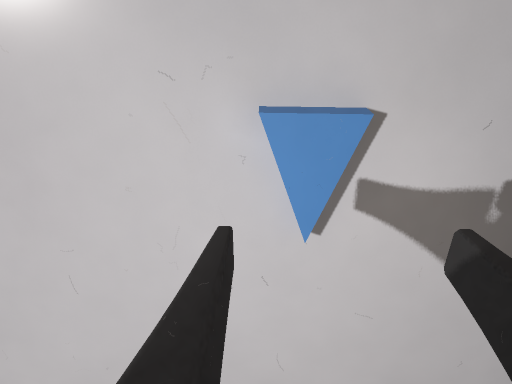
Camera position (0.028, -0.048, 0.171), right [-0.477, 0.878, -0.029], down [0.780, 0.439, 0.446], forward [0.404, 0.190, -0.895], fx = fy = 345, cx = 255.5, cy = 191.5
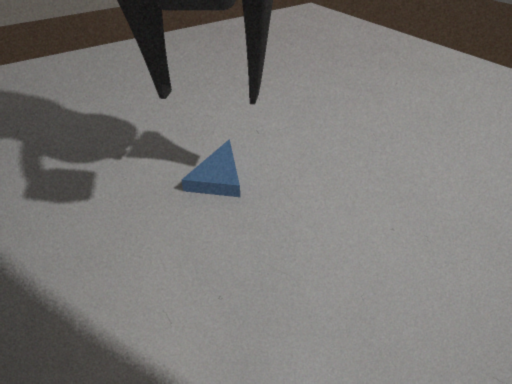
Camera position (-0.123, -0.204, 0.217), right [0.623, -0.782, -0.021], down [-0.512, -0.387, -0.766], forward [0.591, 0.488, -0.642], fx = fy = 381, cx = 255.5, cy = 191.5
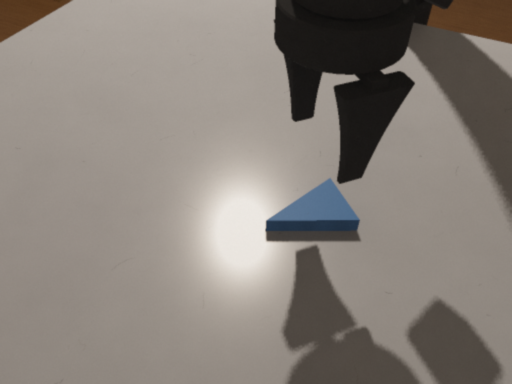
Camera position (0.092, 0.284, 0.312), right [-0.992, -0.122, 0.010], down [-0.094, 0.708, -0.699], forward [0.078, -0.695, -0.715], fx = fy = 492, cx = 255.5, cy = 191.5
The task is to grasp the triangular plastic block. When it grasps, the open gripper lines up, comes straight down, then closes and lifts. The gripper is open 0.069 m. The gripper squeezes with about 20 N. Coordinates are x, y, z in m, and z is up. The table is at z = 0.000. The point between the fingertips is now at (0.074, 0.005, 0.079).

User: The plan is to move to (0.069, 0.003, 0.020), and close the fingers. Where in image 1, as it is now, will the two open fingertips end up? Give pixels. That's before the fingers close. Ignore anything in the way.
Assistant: (244, 163) and (392, 165)

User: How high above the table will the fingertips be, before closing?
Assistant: 0.020 m

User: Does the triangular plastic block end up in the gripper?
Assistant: No
